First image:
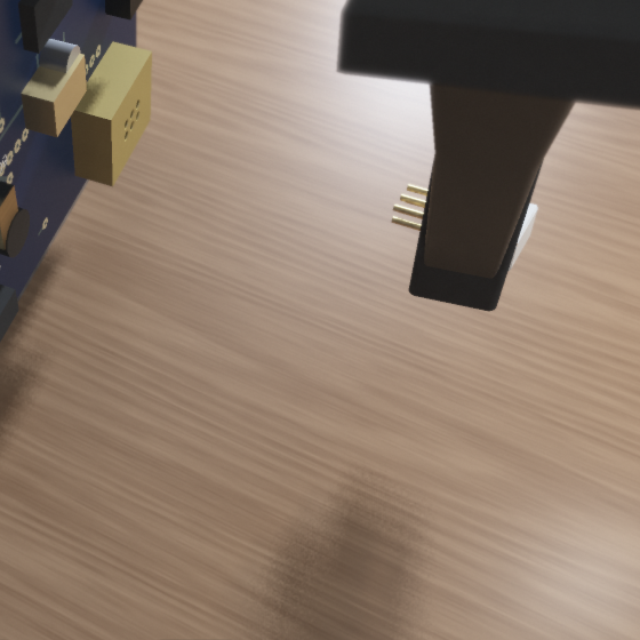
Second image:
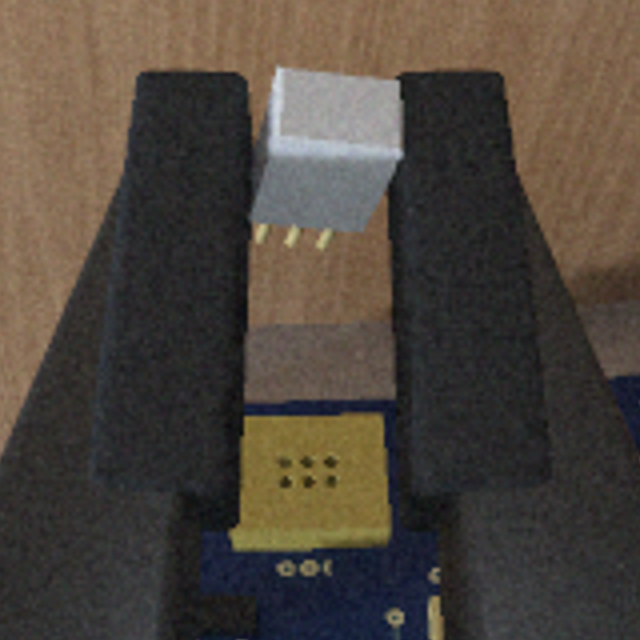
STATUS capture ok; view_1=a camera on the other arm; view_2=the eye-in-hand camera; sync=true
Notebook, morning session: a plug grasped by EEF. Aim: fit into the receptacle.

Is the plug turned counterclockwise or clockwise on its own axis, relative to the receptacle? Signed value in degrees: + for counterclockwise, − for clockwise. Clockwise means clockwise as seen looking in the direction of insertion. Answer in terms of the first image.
-2

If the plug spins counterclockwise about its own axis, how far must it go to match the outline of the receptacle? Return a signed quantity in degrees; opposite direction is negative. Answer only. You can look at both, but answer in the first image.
2

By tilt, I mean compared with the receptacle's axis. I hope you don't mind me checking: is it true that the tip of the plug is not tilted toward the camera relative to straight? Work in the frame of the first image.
Yes

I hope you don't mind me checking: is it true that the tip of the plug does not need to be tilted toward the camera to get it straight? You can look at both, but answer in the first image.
No

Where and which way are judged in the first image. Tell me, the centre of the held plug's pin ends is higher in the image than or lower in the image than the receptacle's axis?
lower

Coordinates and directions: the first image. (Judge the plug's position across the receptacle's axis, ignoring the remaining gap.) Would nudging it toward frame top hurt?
No

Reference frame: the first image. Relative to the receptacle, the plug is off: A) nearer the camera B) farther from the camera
B

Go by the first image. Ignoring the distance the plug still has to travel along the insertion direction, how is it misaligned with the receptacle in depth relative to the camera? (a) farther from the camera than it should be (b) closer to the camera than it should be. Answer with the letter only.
a
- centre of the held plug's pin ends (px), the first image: (400, 203)
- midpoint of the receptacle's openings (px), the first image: (132, 120)
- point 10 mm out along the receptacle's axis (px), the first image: (188, 135)
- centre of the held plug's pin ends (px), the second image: (292, 228)
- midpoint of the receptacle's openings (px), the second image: (308, 471)
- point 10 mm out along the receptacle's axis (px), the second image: (306, 436)
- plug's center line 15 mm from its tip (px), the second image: (328, 137)
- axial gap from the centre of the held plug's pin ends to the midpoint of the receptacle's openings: 45.6 mm
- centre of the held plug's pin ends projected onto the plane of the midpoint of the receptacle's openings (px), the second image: (303, 450)
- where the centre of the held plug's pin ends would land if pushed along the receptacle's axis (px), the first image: (133, 130)

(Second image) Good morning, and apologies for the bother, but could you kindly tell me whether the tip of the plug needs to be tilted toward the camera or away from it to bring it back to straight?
Toward

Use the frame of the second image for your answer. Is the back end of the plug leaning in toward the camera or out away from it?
toward
